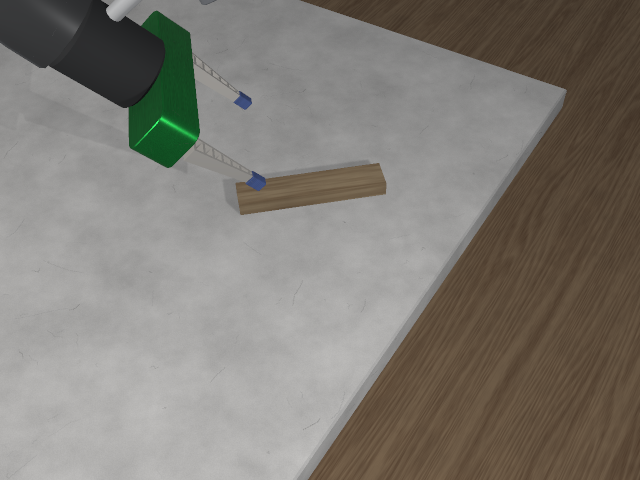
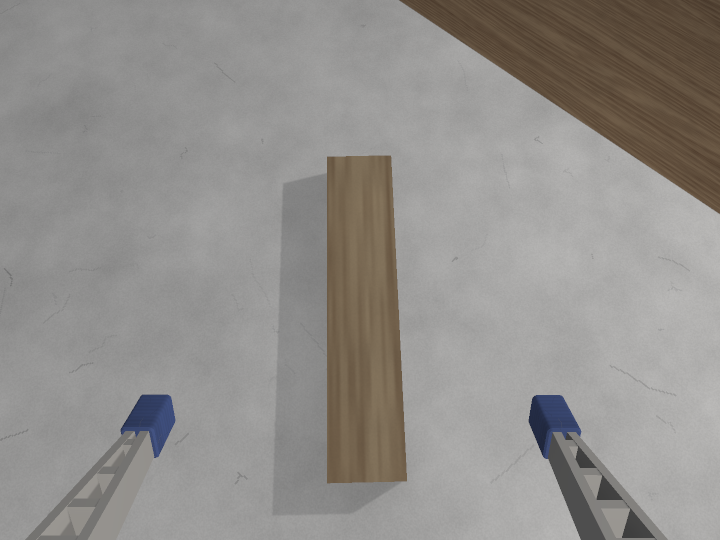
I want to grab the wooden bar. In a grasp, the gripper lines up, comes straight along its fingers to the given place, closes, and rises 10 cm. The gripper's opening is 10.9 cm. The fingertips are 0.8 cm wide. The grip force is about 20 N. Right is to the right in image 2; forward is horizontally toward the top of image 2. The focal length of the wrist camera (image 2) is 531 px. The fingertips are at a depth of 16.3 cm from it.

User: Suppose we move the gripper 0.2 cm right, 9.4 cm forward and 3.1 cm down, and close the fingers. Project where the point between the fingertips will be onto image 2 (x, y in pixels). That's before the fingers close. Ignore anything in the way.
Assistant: [360, 187]

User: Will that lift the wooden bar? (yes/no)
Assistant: no

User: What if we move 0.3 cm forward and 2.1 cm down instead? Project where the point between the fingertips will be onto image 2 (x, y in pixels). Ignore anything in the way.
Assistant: [352, 406]

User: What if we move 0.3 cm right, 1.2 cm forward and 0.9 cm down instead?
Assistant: [360, 374]

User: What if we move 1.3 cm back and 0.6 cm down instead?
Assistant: [351, 453]
